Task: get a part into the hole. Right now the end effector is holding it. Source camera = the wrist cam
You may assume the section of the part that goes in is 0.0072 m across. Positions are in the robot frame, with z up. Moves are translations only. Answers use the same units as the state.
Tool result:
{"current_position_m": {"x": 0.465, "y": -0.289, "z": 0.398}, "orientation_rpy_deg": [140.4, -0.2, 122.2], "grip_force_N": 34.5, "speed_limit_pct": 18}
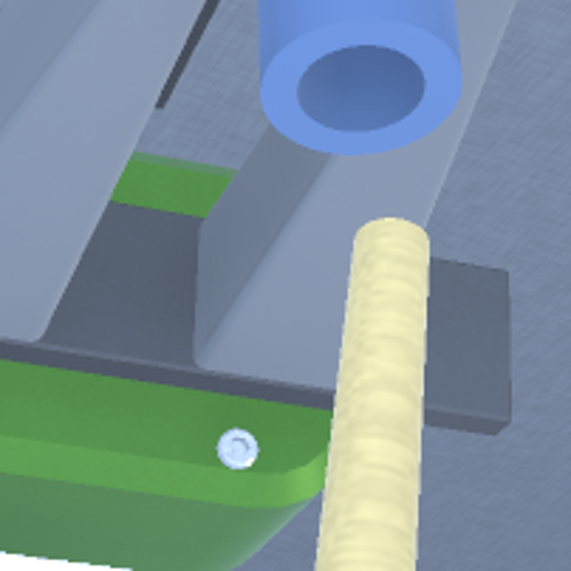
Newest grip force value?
34.5 N
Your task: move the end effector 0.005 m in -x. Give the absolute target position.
{"x": 0.460, "y": -0.289, "z": 0.398}
